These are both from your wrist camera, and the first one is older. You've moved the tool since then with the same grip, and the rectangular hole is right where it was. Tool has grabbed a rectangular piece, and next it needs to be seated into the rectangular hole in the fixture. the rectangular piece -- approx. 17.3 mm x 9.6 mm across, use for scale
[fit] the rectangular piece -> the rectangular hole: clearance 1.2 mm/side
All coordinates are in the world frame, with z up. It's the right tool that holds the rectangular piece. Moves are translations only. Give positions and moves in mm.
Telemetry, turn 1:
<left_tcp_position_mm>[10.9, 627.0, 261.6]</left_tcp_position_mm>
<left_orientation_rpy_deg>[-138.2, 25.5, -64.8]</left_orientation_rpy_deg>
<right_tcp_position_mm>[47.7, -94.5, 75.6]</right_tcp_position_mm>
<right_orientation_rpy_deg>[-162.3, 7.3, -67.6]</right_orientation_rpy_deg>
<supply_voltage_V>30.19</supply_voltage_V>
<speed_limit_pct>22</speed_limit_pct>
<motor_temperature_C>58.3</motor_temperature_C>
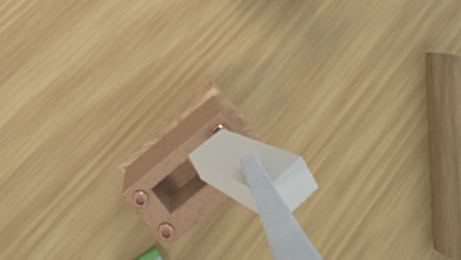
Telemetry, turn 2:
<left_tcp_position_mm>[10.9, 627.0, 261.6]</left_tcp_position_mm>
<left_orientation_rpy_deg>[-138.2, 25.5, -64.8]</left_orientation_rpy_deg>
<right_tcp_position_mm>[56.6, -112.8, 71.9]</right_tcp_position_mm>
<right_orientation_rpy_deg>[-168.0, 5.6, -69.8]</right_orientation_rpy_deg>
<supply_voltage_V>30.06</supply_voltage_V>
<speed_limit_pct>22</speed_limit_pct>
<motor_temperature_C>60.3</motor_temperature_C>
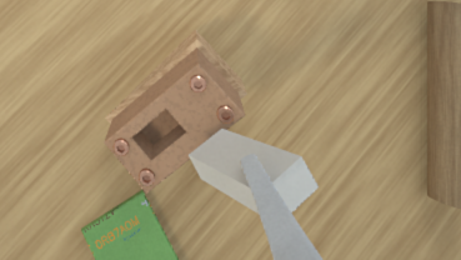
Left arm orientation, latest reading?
[-138.2, 25.5, -64.8]
